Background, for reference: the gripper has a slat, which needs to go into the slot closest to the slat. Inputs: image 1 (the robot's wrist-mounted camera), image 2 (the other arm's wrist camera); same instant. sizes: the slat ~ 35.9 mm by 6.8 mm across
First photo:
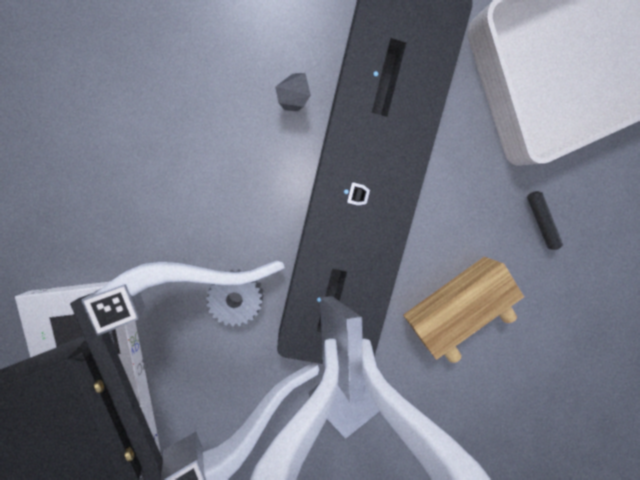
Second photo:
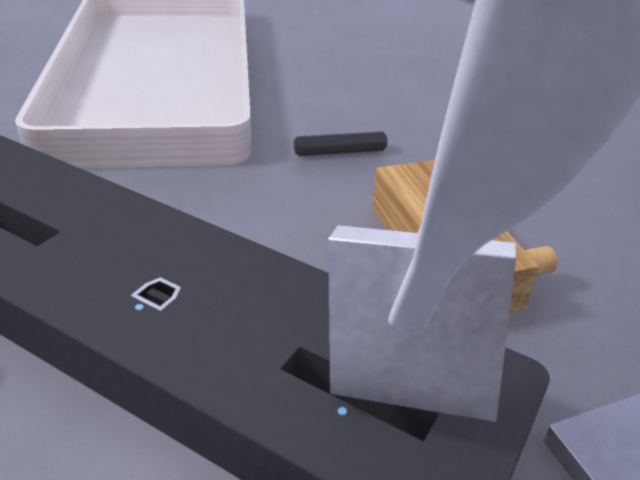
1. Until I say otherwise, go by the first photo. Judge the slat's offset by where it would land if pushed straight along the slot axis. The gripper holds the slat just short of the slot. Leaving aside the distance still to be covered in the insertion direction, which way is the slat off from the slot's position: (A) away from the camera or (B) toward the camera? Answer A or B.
A
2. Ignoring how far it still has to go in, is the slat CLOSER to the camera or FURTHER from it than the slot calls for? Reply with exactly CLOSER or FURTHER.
FURTHER
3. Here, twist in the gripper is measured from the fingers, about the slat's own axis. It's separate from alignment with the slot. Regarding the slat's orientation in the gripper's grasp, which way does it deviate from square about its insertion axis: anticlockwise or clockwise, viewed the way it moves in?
Anticlockwise
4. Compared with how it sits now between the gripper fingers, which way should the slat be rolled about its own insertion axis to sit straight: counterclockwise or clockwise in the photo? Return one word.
clockwise
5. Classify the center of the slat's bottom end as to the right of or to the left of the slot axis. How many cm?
Left, 0.7 cm
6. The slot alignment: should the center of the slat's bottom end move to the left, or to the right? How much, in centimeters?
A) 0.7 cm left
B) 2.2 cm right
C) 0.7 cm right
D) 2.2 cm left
C
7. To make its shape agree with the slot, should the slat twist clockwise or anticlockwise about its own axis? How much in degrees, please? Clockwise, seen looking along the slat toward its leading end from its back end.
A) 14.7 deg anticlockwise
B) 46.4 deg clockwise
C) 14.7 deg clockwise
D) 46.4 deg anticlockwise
C
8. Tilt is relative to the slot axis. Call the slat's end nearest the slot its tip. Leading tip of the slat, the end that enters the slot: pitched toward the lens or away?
Away
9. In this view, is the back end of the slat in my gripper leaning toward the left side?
No
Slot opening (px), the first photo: [331, 301]
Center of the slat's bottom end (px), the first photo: [327, 329]
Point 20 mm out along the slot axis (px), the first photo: [337, 317]
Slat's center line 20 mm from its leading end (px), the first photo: [340, 343]
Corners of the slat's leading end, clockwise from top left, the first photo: [320, 297], [331, 296], [334, 360], [322, 362]
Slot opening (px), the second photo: [357, 390]
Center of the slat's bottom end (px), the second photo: [412, 398]
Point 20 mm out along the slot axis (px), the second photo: [364, 331]
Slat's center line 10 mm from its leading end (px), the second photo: [414, 360]
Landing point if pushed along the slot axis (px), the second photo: [409, 416]
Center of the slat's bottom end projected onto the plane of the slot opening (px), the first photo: [325, 323]
